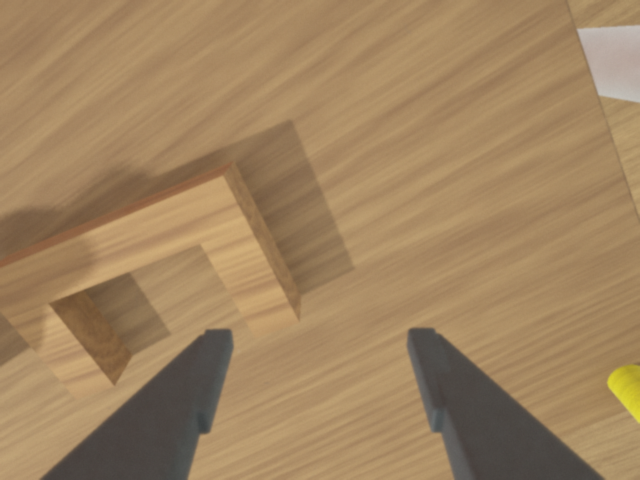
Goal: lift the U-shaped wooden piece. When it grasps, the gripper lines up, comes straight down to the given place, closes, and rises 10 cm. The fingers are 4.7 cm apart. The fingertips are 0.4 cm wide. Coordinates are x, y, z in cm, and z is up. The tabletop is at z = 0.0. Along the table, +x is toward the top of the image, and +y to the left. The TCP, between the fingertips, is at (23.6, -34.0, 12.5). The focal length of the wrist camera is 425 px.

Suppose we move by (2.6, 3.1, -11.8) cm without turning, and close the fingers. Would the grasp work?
No

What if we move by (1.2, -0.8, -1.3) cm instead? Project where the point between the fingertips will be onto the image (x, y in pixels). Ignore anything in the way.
(348, 276)

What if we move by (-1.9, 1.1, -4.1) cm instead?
(289, 310)

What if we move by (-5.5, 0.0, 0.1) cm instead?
(320, 477)

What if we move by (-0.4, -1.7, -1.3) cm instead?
(376, 322)

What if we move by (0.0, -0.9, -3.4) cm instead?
(346, 275)

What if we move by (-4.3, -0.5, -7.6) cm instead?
(329, 310)

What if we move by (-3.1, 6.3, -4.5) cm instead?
(160, 332)

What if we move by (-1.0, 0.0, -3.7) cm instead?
(319, 297)
